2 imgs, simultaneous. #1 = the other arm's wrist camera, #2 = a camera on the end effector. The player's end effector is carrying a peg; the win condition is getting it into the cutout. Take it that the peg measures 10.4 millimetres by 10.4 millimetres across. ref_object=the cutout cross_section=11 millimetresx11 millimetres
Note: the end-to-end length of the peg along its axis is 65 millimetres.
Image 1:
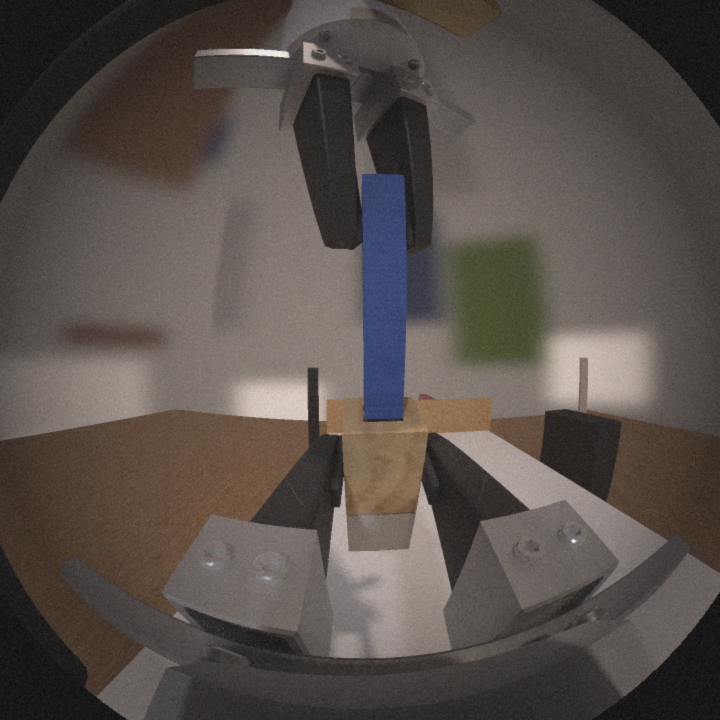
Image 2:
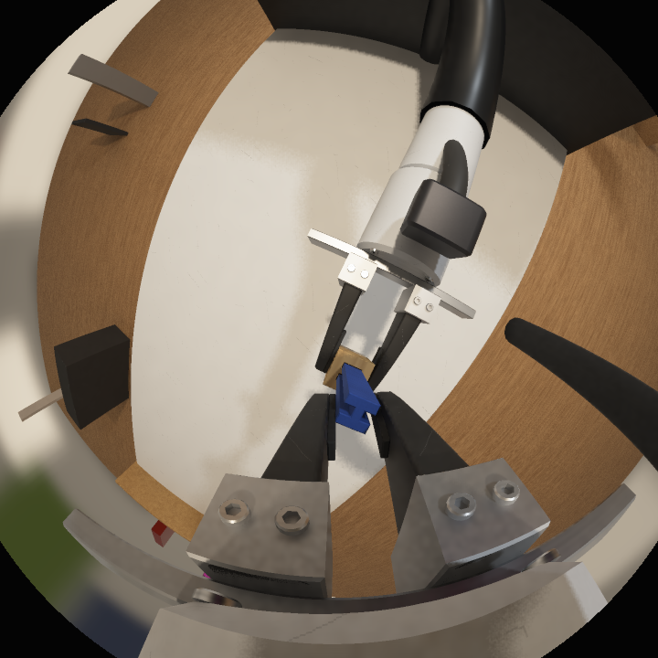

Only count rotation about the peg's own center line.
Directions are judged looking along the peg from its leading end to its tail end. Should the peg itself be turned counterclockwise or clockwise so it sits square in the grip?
Clockwise
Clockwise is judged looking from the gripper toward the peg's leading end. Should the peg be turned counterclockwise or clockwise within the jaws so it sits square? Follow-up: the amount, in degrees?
25.7° counterclockwise
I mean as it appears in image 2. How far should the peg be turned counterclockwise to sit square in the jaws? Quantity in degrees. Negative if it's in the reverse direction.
25.7
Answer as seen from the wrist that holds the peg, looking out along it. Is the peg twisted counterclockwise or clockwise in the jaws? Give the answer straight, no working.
Clockwise
